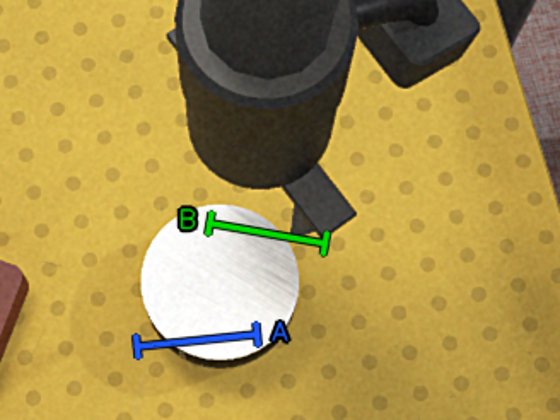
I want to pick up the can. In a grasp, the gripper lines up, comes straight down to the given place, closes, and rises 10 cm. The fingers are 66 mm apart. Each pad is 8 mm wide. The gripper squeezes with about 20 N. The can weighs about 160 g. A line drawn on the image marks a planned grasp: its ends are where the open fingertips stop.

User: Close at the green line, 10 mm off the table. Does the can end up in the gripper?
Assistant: No.
